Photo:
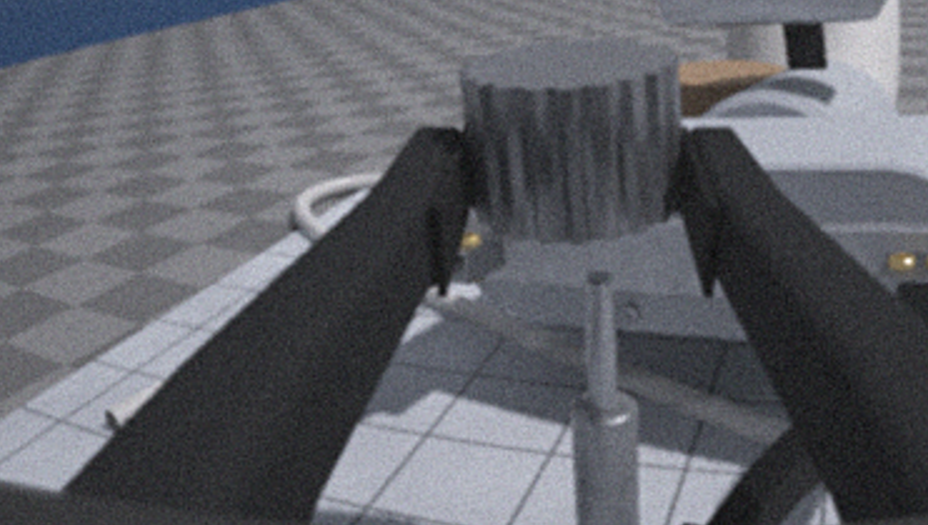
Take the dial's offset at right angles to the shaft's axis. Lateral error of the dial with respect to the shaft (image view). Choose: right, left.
Left
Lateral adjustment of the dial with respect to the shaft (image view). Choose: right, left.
Right
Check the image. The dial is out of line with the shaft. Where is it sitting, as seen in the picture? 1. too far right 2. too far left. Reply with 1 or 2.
2
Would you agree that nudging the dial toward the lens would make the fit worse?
Yes
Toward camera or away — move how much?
8.7 mm away from the camera.
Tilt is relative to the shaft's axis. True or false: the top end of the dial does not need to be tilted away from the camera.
False
